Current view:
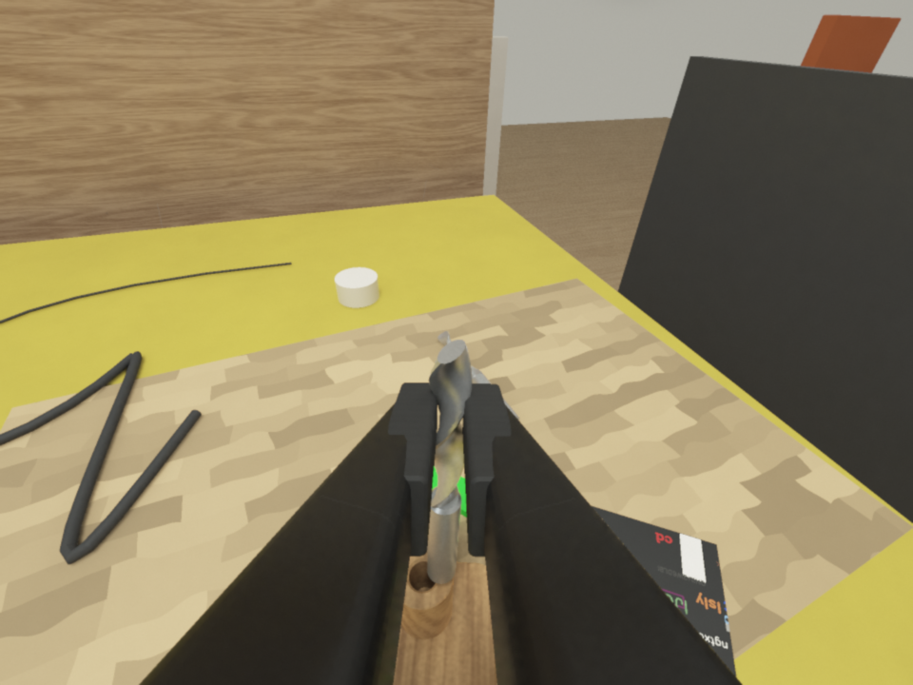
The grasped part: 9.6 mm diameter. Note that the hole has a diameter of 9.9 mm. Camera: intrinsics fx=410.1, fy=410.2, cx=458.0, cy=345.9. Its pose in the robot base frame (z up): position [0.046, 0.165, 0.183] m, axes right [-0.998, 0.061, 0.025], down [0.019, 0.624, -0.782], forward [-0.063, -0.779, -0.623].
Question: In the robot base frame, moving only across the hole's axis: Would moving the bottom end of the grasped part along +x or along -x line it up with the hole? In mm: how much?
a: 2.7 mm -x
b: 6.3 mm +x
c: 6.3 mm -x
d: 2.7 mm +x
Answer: b

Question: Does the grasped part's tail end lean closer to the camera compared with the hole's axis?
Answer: no

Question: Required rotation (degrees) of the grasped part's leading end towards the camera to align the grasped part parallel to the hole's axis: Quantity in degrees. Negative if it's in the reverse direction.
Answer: -3

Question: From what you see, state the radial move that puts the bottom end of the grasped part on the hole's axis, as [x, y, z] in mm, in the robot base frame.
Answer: [6.3, -0.2, 0.0]

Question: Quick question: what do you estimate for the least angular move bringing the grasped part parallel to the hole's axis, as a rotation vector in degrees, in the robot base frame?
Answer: [-3, 1, 0]

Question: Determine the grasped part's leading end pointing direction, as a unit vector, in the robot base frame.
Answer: [0.03, 0.05, -1.00]

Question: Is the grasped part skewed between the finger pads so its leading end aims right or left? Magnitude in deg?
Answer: 1 deg left

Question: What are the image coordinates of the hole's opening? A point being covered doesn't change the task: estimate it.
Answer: (423, 575)

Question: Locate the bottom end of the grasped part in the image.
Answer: (441, 570)

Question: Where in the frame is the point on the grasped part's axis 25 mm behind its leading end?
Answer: (443, 529)

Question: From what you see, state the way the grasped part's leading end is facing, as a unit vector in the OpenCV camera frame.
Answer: [-0.05, 0.81, 0.58]

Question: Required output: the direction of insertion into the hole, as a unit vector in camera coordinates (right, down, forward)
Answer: [-0.02, 0.78, 0.62]

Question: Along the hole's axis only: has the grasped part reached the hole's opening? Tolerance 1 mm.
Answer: no

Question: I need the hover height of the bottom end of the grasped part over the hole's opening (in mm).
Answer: 3.4

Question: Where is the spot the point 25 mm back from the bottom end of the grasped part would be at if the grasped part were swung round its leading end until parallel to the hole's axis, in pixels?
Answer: (441, 533)

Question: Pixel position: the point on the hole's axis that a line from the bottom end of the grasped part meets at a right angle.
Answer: (422, 570)

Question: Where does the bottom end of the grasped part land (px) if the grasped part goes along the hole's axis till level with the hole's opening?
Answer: (441, 574)
